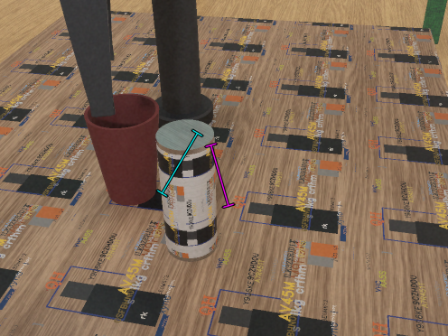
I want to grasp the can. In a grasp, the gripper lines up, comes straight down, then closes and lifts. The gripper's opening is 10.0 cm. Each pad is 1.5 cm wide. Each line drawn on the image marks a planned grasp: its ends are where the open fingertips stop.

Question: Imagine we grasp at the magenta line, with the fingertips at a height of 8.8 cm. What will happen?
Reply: It slips out as the fingers close.
